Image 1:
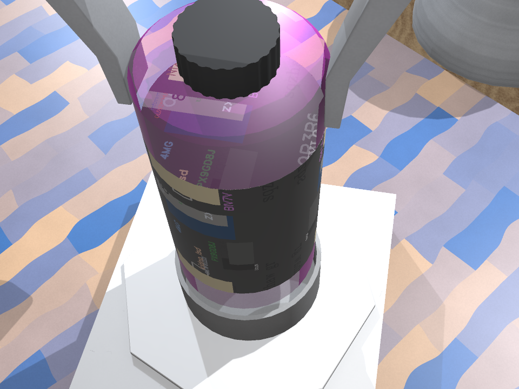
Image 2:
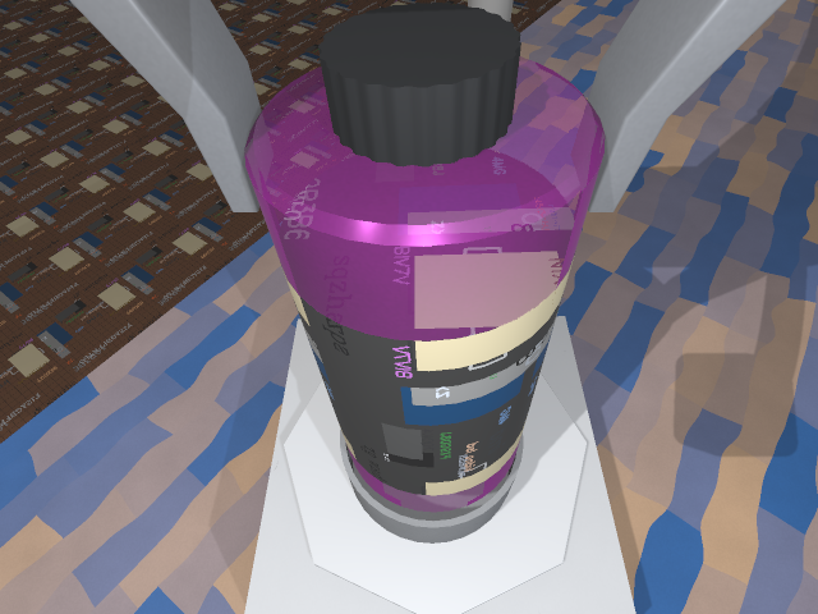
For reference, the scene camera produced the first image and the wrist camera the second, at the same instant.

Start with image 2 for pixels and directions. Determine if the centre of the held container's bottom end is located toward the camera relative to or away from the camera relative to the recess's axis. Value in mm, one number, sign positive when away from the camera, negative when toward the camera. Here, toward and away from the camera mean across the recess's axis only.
0
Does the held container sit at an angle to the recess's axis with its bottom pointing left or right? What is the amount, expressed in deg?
Right, 2°
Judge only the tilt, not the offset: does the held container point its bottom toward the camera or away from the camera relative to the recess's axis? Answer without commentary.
Toward
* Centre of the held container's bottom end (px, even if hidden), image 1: (246, 247)
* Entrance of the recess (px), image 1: (247, 251)
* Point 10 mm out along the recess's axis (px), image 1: (246, 240)
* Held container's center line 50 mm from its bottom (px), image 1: (240, 186)
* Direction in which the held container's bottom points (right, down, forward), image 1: [0.03, 0.54, 0.84]
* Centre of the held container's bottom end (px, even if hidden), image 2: (432, 425)
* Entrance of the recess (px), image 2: (431, 430)
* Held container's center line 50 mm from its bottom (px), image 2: (429, 345)
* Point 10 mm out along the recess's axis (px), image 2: (431, 418)
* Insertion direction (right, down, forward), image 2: [0.02, 0.61, 0.80]
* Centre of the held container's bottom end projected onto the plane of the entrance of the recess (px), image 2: (432, 430)
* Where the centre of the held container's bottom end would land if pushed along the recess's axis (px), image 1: (247, 251)
